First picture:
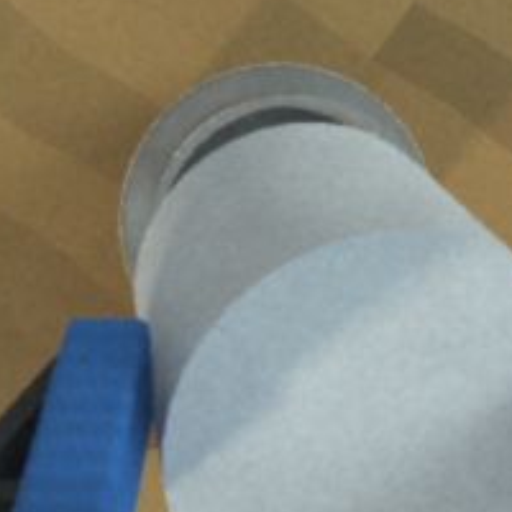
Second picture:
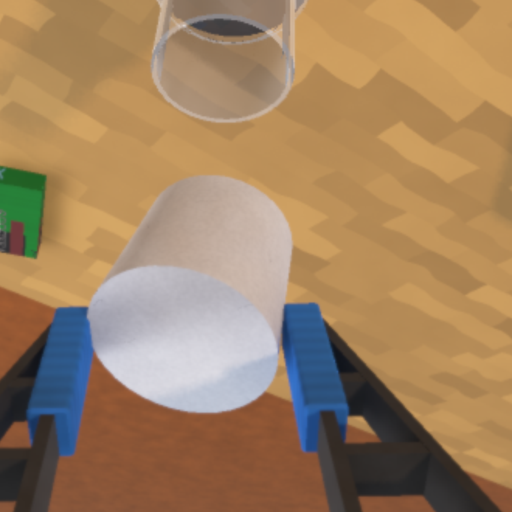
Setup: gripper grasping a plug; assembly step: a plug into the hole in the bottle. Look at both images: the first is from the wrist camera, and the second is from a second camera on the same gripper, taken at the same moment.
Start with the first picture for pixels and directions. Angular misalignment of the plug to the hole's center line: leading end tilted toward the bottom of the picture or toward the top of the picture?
Up
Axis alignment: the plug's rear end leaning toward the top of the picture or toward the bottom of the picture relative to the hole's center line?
Down
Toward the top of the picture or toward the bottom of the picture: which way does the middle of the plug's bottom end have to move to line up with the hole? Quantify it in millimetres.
0.0 mm
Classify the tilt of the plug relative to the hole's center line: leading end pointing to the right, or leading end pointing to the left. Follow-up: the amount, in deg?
9° left
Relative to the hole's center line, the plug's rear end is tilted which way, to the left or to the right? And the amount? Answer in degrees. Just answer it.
9° right
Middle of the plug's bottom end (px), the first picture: [298, 278]
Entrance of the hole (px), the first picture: [294, 239]
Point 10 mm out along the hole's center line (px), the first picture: [299, 246]
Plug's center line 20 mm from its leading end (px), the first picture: [351, 374]
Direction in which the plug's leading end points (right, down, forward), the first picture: [-0.25, -0.28, 0.93]
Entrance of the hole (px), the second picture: [222, 72]
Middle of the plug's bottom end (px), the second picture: [218, 238]
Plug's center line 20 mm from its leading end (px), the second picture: [195, 301]
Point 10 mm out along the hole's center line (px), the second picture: [219, 100]
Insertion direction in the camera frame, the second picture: [0.09, -0.78, 0.62]
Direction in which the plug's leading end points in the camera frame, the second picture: [0.25, -0.54, 0.80]
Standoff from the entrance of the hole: 49.8 mm
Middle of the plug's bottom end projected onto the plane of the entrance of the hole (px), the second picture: [232, 73]
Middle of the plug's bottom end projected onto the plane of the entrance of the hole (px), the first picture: [273, 239]
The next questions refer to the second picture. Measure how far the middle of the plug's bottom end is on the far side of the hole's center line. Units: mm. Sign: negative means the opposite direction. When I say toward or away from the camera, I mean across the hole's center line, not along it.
-0.1
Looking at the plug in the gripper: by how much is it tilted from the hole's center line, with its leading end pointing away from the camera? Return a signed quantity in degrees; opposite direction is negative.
17
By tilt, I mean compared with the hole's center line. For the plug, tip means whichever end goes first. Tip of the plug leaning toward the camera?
No
